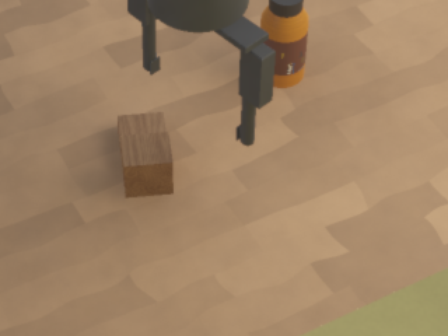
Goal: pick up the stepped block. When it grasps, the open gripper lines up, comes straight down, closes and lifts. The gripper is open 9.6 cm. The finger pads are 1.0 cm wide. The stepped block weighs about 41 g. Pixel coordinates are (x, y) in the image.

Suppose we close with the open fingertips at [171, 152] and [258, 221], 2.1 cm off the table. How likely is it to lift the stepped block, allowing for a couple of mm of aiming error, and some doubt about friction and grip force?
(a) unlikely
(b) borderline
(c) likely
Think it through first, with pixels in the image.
Way in: a finger hits the stepped block at [168, 133].
Answer: a
